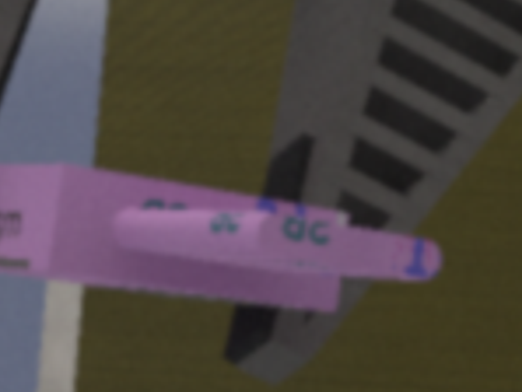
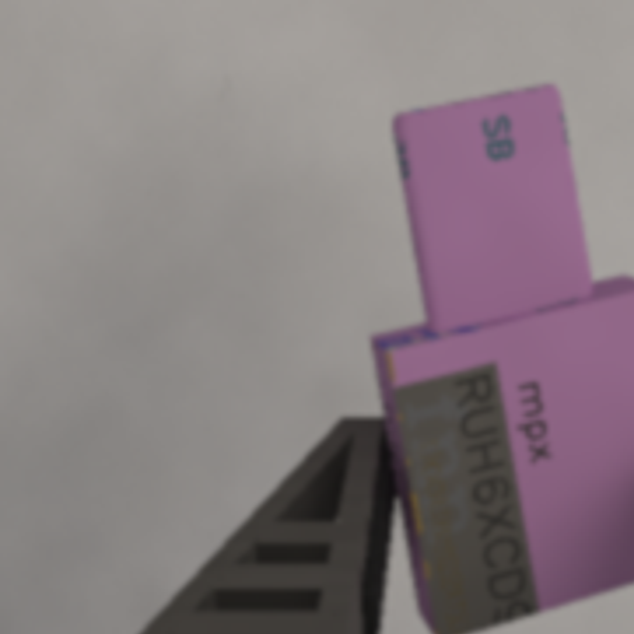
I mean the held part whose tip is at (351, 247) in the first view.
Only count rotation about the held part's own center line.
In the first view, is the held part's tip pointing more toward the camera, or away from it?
toward
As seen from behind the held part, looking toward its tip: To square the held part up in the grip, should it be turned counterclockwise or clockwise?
counterclockwise
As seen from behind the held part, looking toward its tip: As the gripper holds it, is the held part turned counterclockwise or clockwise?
clockwise
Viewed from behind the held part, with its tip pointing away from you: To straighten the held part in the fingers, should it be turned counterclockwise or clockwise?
counterclockwise
